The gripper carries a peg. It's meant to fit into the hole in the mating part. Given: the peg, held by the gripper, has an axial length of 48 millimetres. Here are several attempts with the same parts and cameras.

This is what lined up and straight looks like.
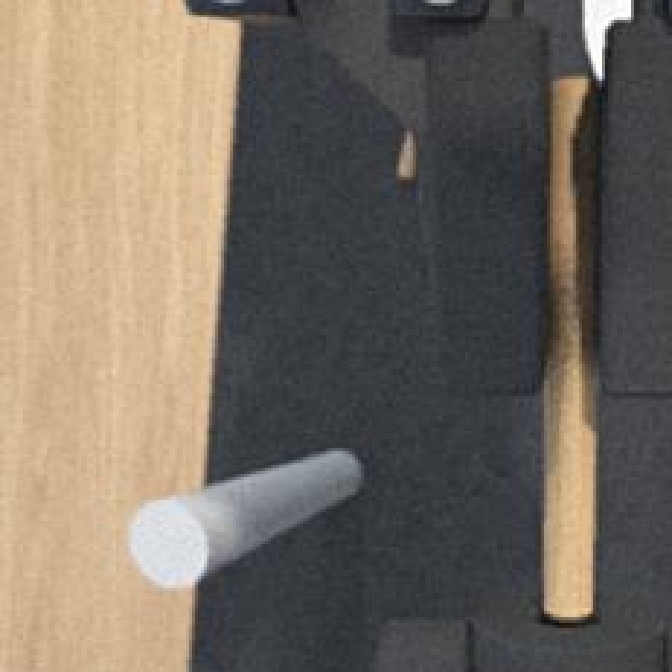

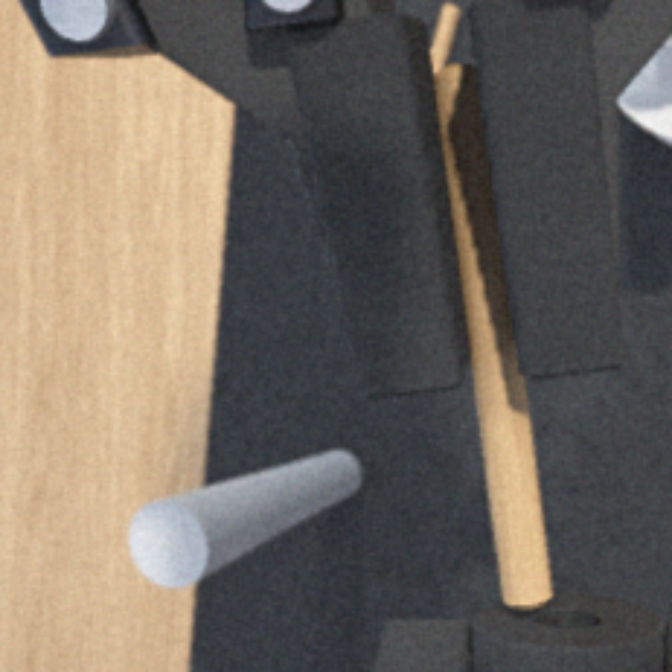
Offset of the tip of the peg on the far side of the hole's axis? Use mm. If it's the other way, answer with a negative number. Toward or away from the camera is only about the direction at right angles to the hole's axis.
-0.2
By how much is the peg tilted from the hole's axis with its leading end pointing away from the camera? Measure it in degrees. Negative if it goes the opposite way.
1
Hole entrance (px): (568, 617)
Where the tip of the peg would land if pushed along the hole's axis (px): (528, 618)
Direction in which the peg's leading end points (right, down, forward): [0.12, 0.98, 0.18]

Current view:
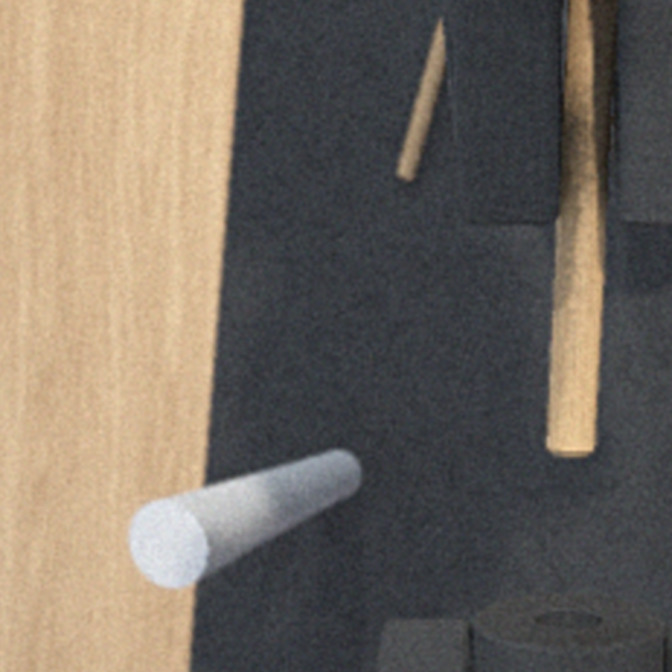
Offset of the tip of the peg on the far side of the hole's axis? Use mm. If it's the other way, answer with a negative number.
7.1
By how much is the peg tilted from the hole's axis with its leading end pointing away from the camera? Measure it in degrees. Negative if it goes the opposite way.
0
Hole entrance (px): (568, 617)
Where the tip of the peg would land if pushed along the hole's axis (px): (568, 597)
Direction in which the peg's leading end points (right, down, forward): [-0.05, 0.98, 0.17]

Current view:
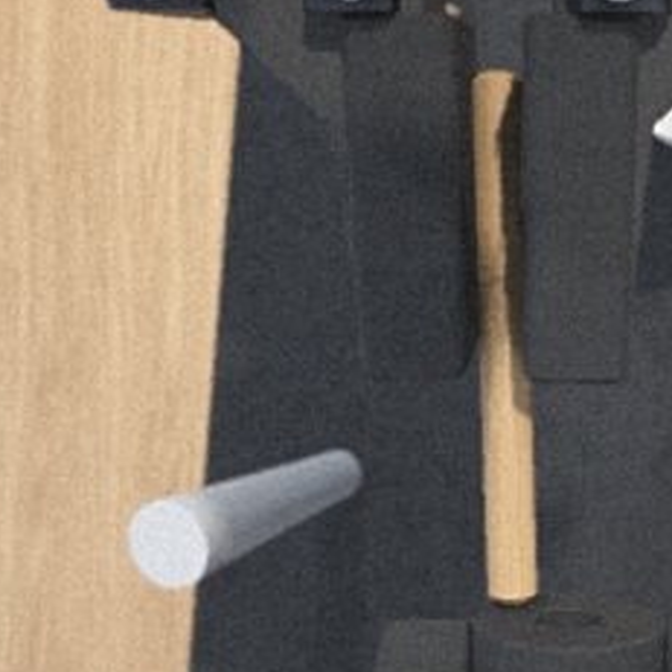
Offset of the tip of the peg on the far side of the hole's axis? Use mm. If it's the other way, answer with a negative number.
2.4
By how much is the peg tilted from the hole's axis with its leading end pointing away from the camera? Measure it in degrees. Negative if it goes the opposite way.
0
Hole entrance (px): (568, 617)
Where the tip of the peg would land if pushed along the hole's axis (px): (512, 610)
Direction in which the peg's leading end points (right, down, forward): [0.02, 0.99, 0.17]

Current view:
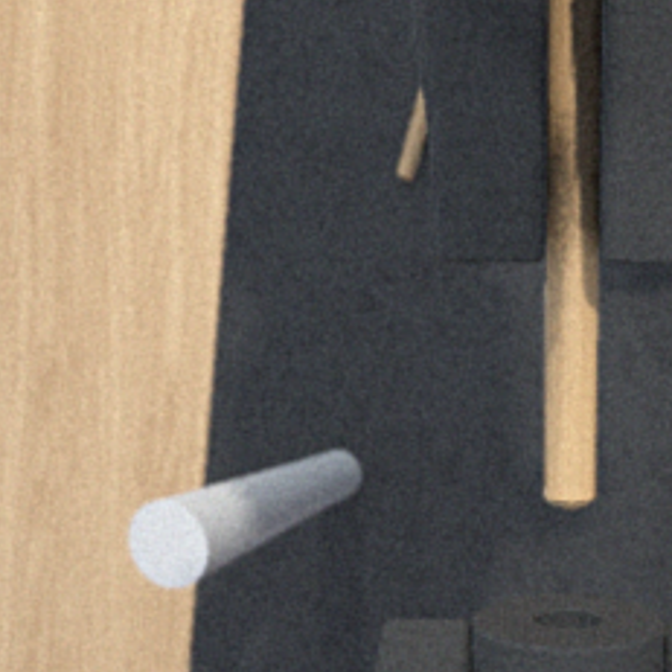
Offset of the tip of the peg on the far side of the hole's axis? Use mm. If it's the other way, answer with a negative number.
0.1
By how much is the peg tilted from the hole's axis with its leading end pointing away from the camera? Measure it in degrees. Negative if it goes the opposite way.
0
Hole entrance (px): (568, 617)
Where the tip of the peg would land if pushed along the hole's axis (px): (567, 617)
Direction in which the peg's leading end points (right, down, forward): [-0.01, 0.99, 0.17]

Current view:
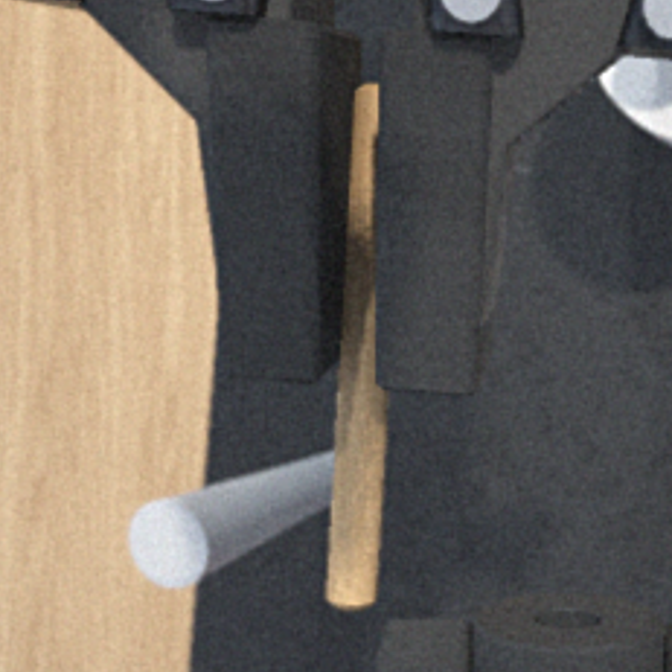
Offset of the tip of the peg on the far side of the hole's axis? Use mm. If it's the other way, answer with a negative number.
4.5
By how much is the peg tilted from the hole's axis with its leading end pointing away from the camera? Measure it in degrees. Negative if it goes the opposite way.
-1
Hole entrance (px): (568, 617)
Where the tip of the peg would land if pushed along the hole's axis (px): (351, 607)
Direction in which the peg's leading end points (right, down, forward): [-0.08, 0.99, 0.14]
